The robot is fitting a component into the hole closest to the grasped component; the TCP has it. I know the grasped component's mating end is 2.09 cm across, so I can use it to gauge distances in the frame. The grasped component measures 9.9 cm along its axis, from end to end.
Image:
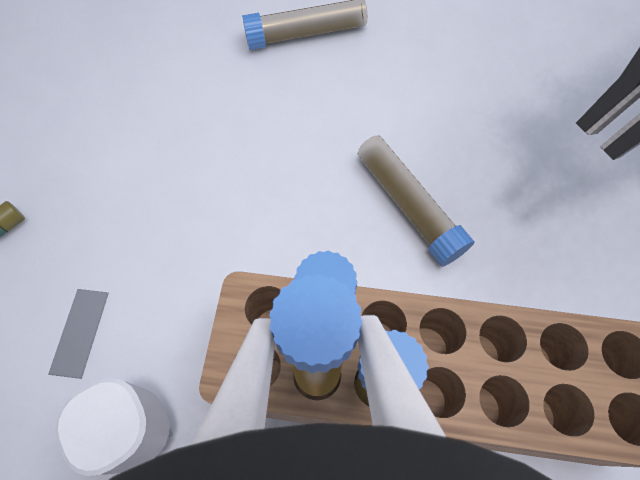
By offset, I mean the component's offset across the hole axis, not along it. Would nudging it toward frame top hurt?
No
